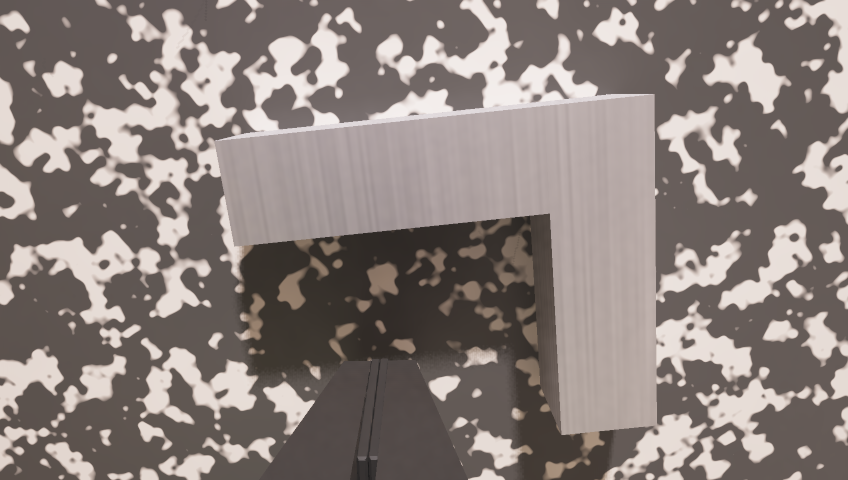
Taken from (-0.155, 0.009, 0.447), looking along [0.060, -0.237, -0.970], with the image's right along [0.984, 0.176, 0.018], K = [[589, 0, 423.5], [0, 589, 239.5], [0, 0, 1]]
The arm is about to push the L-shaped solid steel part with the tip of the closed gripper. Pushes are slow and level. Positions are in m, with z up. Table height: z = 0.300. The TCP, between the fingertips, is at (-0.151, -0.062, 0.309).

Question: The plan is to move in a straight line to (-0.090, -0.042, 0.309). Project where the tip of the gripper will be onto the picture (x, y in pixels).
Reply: (632, 340)

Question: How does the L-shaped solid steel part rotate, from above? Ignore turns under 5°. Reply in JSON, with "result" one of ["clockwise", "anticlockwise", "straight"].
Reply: {"result": "anticlockwise"}
